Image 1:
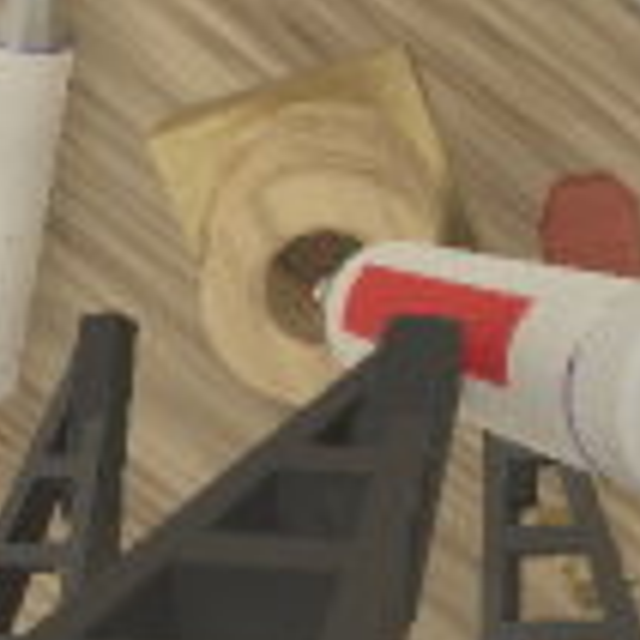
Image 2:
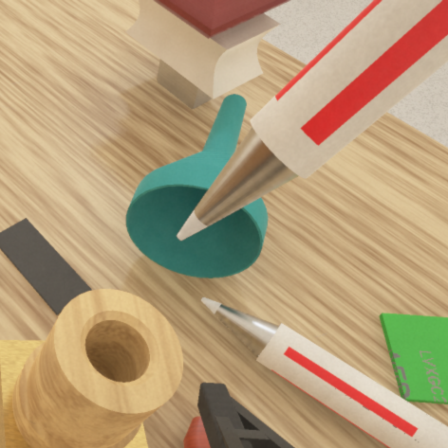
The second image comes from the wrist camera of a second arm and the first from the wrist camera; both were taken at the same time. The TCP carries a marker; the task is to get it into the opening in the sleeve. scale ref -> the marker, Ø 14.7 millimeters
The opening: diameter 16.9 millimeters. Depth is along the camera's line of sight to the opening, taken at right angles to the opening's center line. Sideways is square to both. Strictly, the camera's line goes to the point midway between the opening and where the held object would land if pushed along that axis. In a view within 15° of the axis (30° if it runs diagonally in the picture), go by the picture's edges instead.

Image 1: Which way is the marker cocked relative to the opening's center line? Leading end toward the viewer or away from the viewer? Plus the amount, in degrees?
away, 14°

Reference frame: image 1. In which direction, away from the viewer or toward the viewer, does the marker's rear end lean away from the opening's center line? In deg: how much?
toward, 14°

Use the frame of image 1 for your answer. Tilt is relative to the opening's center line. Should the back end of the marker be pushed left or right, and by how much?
Left, 17°

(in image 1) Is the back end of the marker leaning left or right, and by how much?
Right, 17°

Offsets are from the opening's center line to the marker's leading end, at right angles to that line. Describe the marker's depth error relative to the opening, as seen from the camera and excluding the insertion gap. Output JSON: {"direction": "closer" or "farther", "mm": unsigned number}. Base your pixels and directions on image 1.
{"direction": "closer", "mm": 11}

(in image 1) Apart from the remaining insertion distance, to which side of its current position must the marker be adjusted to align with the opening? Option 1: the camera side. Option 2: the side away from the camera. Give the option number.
2
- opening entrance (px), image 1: [323, 293]
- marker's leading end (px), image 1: [321, 291]
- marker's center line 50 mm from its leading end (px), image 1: [483, 337]
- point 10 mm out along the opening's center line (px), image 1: [324, 318]
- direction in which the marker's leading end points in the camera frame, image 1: [-0.43, 0.05, 0.90]
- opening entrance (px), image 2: [120, 346]
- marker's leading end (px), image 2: [179, 237]
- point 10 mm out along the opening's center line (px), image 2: [136, 326]
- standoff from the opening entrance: 30 mm
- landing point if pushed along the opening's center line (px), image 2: [125, 310]
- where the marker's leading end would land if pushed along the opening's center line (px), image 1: [320, 217]
